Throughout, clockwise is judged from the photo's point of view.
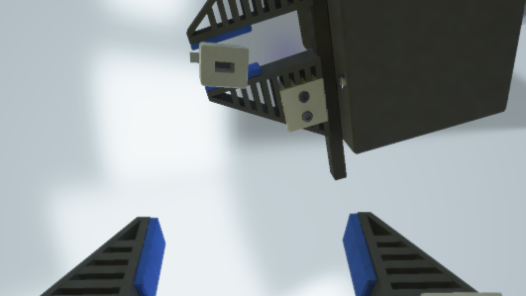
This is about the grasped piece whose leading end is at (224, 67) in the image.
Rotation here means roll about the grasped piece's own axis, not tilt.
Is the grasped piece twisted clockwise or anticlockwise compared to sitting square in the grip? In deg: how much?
21° clockwise
